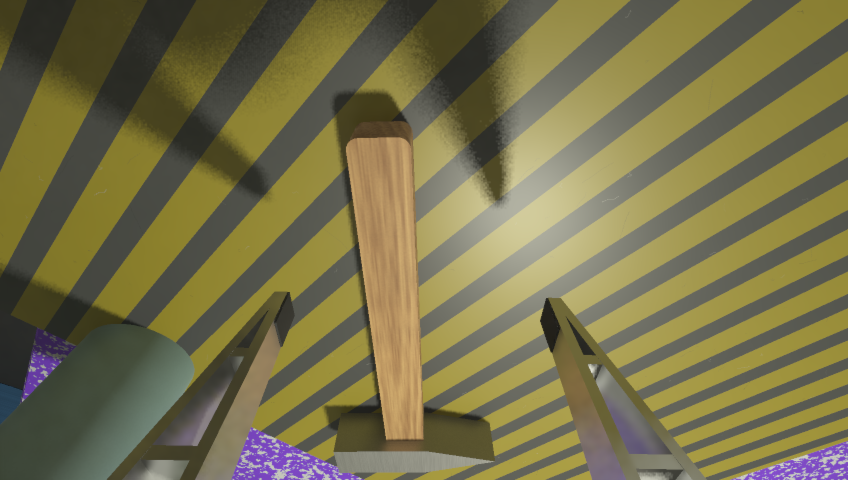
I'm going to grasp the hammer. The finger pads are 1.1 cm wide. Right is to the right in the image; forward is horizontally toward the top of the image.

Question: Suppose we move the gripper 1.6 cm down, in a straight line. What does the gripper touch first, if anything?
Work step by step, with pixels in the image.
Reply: Path of the gripper's tip: (418, 306) to (418, 278)
Height above the table: 4.6 cm to 3.0 cm
Nothing is in the way.
Answer: Nothing
